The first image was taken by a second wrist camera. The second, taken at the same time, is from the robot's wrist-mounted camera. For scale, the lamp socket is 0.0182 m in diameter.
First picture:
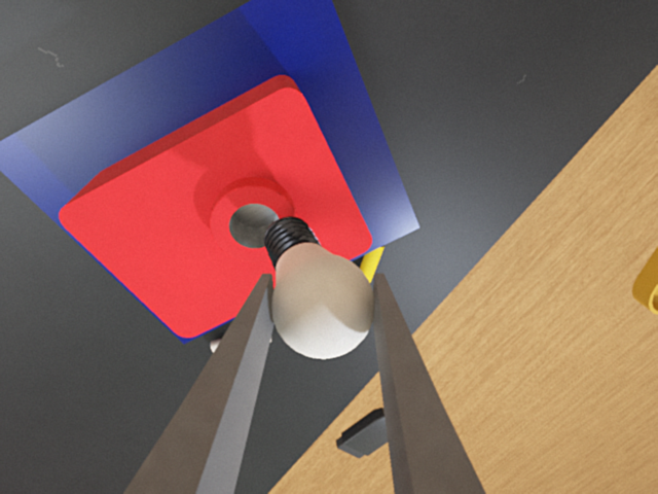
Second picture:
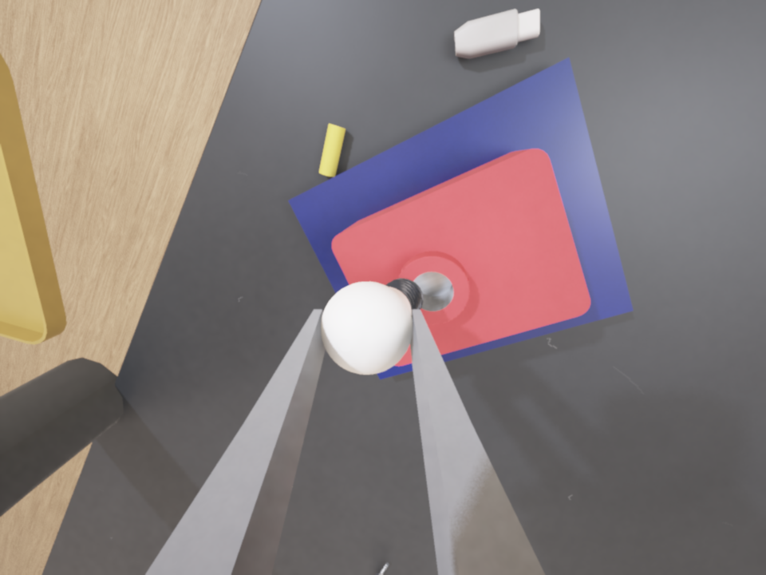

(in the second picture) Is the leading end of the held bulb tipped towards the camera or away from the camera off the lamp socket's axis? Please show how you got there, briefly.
Leading end at (404, 297)
30 mm back along its center line: (373, 321)
If it were straight, that would be at (393, 333)
The difference has a component of 5.4 px towards the camera
At about 2.72 px/mm, that's 5.4 / 2.72 = 2.0 mm
Its rear end leans asin(2.0 / 30) = 4° that way, so its leading end points away from the camera
=> Away

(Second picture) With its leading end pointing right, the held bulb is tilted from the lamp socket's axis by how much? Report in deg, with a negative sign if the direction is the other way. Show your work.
Leading end at (404, 297)
30 mm back along its center line: (373, 321)
If it were straight, that would be at (393, 333)
The difference has a component of 21.1 px left
At about 3.09 px/mm, that's 21.1 / 3.09 = 6.8 mm
Its rear end leans asin(6.8 / 30) = 13° that way, so its leading end points right
=> +13
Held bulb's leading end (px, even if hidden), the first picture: (286, 236)
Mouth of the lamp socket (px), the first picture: (255, 226)
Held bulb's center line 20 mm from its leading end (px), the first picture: (305, 271)
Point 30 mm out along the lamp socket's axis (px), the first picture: (254, 274)
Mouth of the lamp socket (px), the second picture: (431, 292)
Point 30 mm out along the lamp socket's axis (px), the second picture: (428, 324)
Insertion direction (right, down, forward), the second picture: [0.19, -0.35, 0.92]
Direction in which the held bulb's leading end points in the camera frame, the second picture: [0.39, -0.23, 0.89]
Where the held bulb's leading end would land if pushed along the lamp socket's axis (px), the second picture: (406, 289)
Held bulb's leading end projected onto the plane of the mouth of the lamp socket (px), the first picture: (285, 224)
